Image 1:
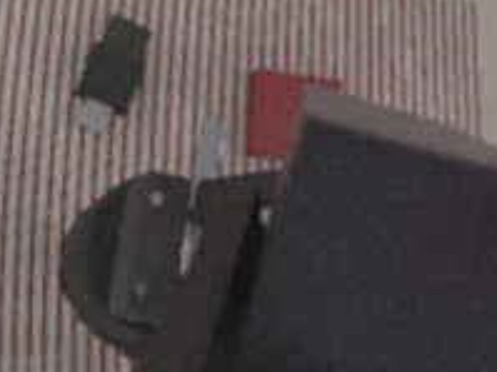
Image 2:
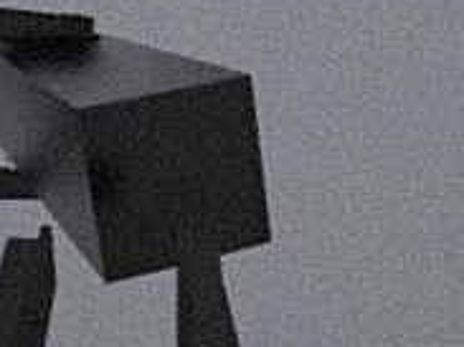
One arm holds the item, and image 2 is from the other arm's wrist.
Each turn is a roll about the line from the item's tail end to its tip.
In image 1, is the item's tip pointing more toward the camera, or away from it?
Away
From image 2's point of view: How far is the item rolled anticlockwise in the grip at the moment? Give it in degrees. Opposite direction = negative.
16
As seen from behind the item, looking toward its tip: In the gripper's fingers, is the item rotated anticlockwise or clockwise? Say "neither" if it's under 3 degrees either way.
Clockwise
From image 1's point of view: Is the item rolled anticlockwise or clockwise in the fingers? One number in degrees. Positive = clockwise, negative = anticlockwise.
16
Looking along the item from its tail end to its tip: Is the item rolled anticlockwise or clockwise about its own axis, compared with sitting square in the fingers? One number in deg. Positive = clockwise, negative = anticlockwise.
16
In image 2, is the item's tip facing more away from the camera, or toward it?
Toward
